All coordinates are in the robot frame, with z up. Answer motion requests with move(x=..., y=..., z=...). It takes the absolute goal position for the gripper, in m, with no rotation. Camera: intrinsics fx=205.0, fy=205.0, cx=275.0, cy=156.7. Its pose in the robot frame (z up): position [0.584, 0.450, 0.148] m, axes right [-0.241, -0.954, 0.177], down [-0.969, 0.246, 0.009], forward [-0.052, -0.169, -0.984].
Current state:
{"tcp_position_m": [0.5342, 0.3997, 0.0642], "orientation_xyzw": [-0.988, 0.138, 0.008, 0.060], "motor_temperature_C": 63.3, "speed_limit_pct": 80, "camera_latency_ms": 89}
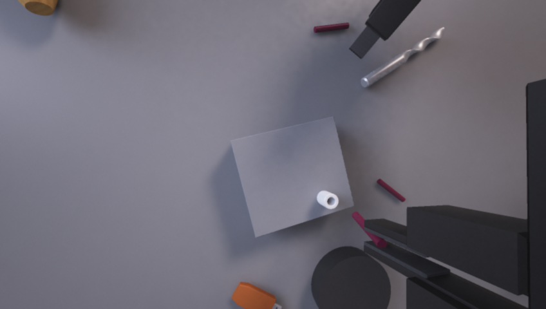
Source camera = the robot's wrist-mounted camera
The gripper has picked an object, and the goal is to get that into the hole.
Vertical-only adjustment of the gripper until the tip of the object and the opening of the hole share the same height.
move(x=0.5342, y=0.3997, z=0.0544)
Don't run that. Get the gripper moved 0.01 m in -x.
move(x=0.5242, y=0.3997, z=0.0642)
